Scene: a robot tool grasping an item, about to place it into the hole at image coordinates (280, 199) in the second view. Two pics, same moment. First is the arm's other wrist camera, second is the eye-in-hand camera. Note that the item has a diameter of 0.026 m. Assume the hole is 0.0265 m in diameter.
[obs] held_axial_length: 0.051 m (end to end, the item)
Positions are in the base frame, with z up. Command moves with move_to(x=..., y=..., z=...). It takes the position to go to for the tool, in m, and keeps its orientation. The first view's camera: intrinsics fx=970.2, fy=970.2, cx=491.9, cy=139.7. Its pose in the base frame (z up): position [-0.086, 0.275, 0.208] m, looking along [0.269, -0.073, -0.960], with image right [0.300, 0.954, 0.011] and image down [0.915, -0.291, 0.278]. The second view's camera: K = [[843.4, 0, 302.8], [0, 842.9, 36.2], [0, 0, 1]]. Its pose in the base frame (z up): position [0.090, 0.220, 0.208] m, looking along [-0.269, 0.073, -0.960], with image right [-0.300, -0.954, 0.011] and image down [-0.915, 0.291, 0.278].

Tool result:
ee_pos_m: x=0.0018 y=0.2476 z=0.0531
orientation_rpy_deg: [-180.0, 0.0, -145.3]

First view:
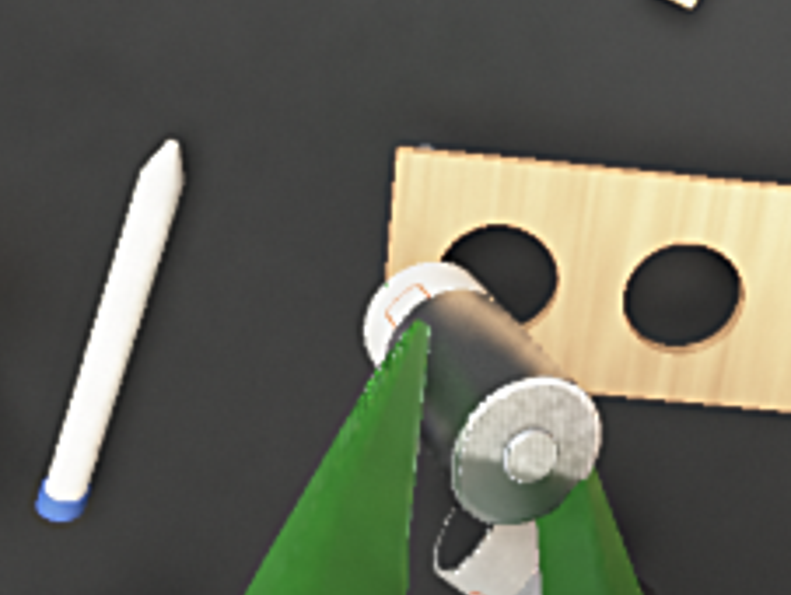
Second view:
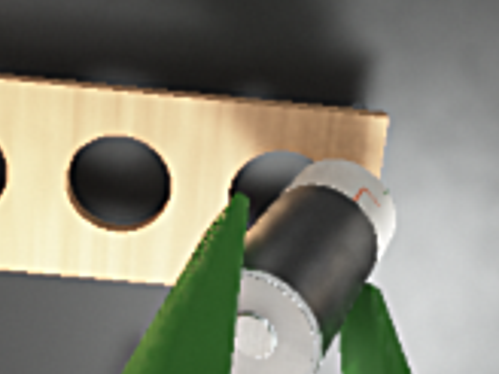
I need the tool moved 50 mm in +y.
move_to(x=0.0018, y=0.2976, z=0.0531)
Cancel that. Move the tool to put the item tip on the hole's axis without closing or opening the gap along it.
move_to(x=0.0030, y=0.2626, z=0.0531)
